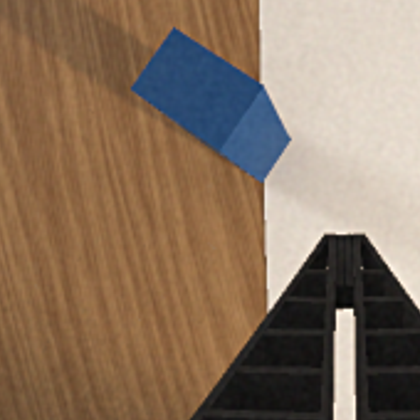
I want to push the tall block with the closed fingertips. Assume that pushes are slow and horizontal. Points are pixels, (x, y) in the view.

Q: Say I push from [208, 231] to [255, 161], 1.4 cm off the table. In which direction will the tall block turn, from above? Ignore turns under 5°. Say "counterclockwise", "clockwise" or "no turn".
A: counterclockwise

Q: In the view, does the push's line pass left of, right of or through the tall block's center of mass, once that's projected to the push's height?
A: Right of it

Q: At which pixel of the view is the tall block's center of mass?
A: [225, 119]
